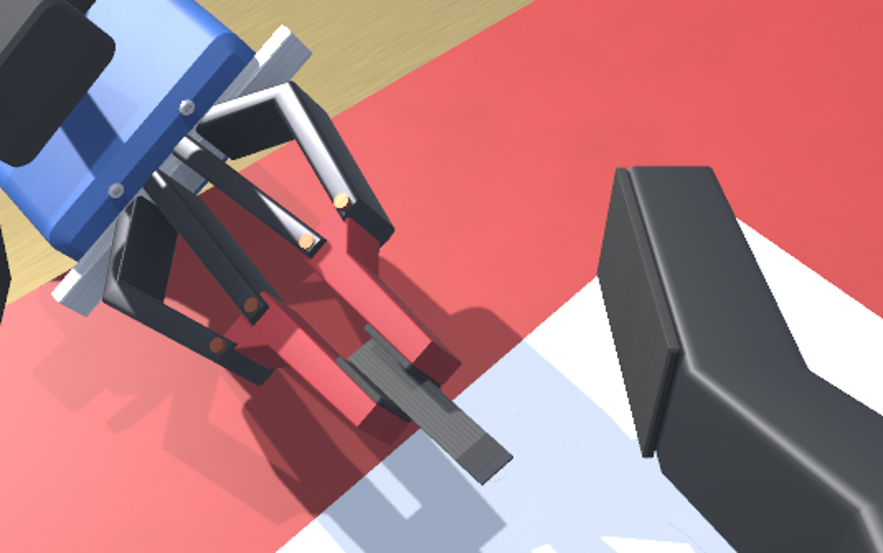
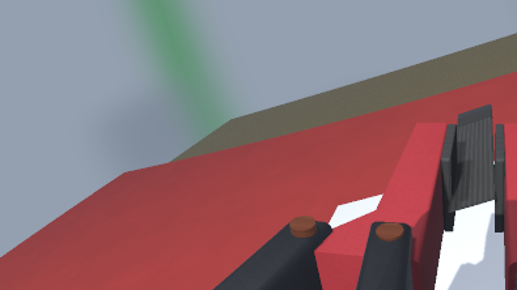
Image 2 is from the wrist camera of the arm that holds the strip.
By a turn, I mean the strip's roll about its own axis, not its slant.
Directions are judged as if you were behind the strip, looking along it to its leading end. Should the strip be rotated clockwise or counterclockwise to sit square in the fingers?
Clockwise
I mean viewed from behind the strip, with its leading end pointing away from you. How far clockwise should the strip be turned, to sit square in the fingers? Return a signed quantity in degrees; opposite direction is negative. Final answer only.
20
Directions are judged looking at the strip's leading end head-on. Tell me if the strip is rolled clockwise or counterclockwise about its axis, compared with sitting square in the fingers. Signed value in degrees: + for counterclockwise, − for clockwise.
-20
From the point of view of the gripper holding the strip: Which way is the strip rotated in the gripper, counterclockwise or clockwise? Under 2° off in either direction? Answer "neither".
Counterclockwise
